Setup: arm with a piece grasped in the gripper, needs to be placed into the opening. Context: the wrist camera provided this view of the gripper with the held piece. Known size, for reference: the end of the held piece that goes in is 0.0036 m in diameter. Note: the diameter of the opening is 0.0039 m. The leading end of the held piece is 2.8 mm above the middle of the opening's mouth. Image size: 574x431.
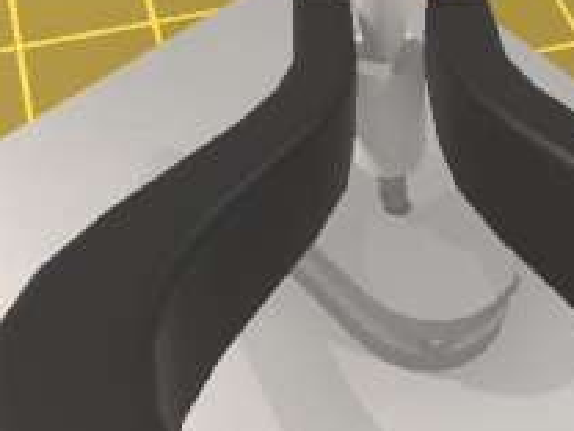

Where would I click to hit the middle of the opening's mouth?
(397, 204)
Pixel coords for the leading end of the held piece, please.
(393, 199)
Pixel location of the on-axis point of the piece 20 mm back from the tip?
(386, 82)
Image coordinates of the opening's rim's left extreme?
(383, 202)
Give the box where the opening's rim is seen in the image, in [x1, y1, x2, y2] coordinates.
[383, 193, 411, 216]
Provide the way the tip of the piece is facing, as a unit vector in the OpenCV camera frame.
[0.10, 0.79, 0.61]
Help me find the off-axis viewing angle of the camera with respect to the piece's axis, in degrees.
46
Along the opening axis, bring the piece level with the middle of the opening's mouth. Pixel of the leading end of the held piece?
(392, 211)
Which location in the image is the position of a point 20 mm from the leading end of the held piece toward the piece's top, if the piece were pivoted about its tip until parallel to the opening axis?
(404, 100)
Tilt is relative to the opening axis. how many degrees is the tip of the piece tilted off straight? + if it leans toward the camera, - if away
+9°
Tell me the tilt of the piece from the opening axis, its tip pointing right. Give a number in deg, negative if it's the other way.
7
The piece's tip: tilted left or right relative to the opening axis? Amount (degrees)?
7° right
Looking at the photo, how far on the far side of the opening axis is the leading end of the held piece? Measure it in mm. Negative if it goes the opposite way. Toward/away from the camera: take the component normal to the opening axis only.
-1.2
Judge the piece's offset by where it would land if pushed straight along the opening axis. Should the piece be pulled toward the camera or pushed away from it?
pushed
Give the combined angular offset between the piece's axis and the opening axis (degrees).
11
